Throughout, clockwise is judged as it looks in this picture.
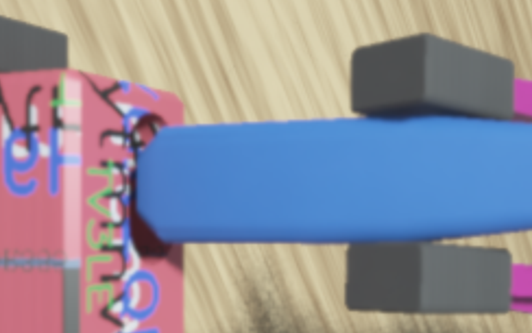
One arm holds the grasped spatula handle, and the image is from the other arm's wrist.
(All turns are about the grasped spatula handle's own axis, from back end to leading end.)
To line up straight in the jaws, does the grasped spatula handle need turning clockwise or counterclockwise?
clockwise

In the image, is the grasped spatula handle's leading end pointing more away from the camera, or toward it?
away

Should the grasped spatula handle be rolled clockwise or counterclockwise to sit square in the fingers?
clockwise
